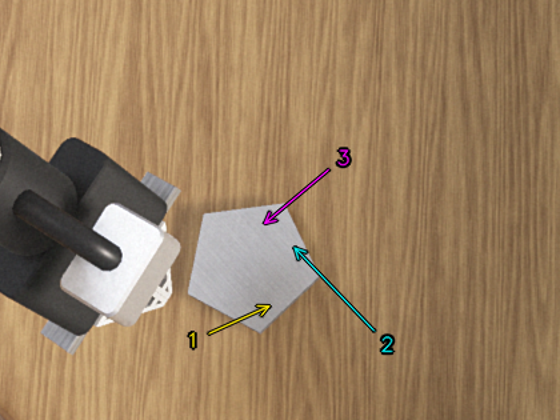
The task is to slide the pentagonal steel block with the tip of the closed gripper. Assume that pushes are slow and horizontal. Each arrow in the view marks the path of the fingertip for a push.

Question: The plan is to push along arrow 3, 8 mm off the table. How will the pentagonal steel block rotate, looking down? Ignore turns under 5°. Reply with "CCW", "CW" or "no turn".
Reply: CCW
